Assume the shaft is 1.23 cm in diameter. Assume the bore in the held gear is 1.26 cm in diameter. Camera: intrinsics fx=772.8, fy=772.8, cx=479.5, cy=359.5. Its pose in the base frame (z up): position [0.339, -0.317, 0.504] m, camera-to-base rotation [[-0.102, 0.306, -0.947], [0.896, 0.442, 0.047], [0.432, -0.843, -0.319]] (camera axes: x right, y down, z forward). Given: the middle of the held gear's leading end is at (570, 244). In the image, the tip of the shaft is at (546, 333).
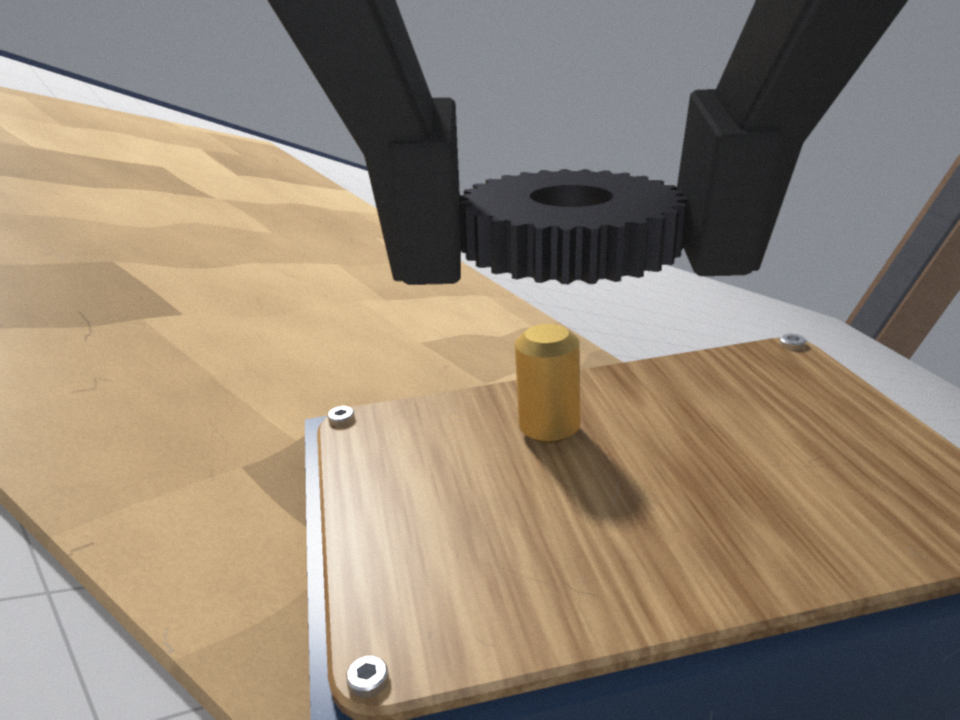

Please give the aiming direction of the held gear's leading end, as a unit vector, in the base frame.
[-0.16, 0.44, -0.88]

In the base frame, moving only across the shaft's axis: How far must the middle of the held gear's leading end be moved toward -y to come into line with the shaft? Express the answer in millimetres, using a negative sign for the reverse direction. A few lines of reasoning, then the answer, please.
Move to the right ≈ -4.3 mm, along [-0.01, 0.88, 0.48]
Move away from the viewer ≈ 17.0 mm, along [-0.99, -0.09, 0.14]
y: -4.3 × 0.88 + 17.0 × -0.09 = -5.3 mm
So: +5.3

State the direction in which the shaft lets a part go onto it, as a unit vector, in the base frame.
[-0.17, 0.47, -0.86]

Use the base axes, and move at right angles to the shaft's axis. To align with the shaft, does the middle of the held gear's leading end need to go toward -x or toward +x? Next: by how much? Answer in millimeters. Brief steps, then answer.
Move to the right ≈ -4.3 mm, along [-0.01, 0.88, 0.48]
Move away from the viewer ≈ 17.0 mm, along [-0.99, -0.09, 0.14]
x: -4.3 × -0.01 + 17.0 × -0.99 = -16.8 mm
So: -x, 16.8 mm

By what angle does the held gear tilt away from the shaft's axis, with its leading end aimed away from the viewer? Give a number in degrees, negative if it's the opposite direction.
-1

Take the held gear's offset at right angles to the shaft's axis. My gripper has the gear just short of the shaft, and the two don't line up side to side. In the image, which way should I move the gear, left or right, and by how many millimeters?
Left, 4.3 mm

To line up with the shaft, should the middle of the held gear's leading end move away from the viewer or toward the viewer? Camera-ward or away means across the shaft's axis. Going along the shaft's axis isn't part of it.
Away

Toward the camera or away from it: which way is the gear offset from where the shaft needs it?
Toward

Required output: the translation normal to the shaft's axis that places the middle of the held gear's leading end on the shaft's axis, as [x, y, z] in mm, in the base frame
[-16.7, -5.3, 0.4]

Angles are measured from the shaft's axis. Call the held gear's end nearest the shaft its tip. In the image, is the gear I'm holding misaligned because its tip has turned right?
No

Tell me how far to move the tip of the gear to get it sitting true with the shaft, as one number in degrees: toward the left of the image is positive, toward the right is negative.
-2°

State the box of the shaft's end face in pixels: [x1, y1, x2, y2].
[524, 323, 568, 342]

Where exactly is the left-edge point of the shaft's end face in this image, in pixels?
(524, 333)

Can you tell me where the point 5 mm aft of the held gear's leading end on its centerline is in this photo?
(570, 213)

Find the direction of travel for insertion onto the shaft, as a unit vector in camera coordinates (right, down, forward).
[0.07, 0.89, 0.46]

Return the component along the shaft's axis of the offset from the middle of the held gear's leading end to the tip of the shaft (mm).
23.2 mm

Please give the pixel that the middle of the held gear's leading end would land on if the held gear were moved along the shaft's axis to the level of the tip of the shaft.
(572, 376)

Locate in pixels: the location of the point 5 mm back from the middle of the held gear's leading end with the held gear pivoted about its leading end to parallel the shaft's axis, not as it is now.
(569, 213)

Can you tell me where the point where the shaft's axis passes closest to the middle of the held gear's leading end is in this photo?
(543, 213)
